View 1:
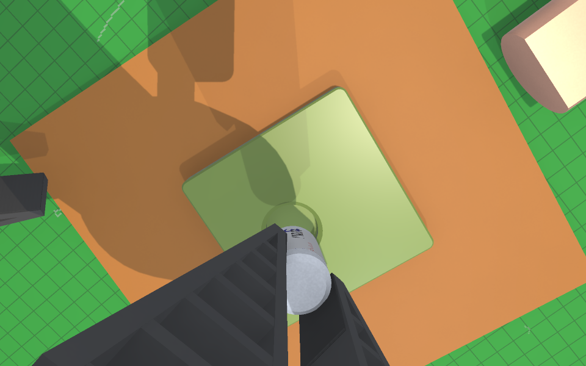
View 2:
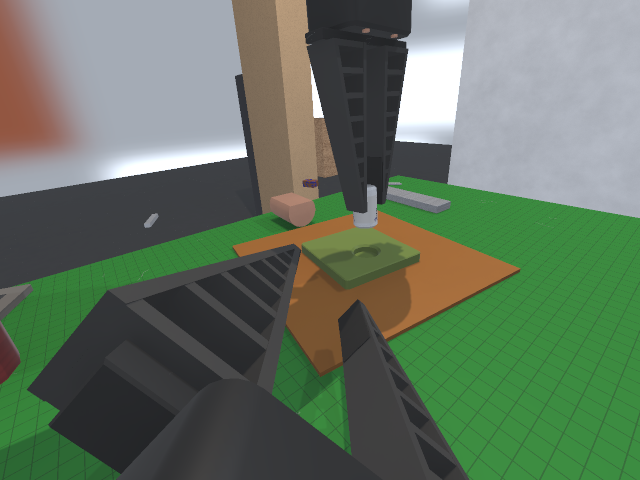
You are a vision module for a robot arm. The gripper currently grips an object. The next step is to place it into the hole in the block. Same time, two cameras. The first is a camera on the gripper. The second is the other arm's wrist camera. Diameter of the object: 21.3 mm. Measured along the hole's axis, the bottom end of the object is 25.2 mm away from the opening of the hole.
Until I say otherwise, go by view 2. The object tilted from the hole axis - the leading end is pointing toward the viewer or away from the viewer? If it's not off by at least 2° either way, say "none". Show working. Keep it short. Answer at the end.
If it were straight, the object would be seen about 67° from end-on
It's seen about 73° from end-on
Its rear end leans 73 - 67 = 6° away from the viewer, so its leading end points toward the viewer
=> Toward
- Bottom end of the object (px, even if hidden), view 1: (291, 250)
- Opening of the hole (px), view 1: (291, 231)
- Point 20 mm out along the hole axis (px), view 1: (290, 247)
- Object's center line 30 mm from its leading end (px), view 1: (298, 280)
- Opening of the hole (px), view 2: (365, 250)
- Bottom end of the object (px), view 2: (365, 225)
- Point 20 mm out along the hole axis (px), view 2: (366, 231)
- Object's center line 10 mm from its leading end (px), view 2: (365, 215)
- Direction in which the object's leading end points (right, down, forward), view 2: [0.08, 0.95, 0.31]
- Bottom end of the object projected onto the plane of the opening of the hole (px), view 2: (365, 250)
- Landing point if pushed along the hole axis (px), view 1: (293, 230)
